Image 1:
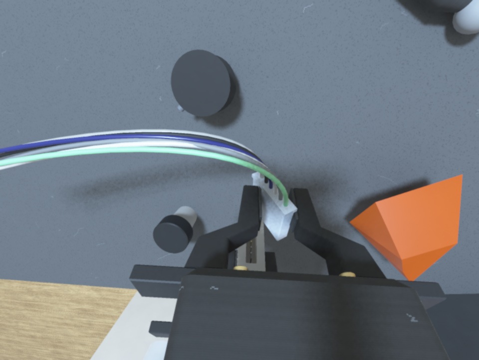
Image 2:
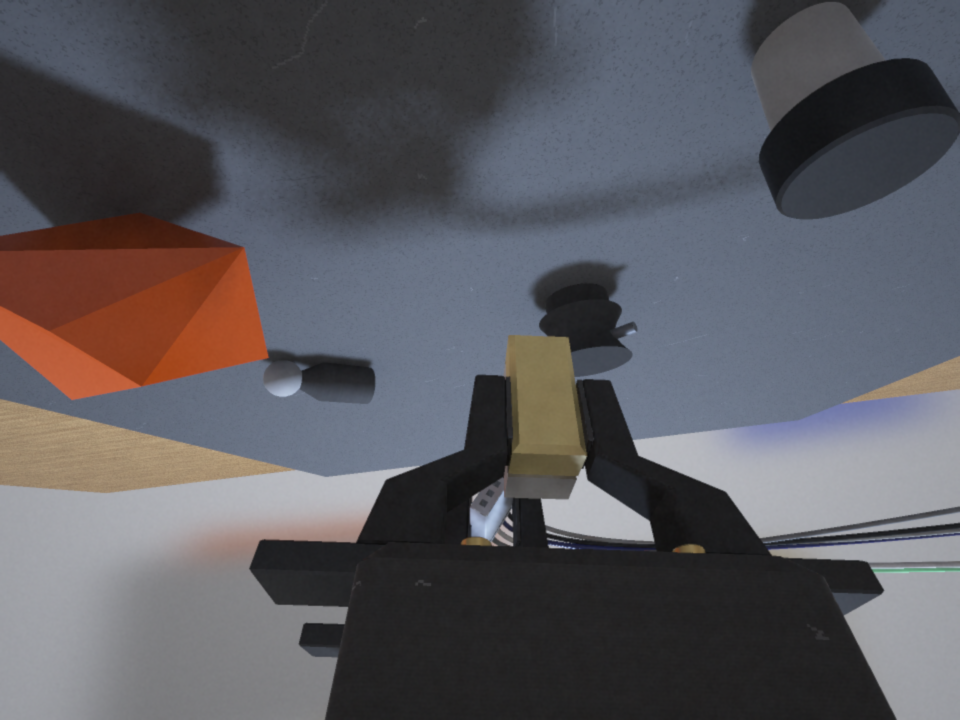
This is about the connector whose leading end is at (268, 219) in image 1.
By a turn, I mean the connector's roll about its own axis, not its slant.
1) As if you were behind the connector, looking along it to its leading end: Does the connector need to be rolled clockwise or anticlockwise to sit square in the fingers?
Clockwise
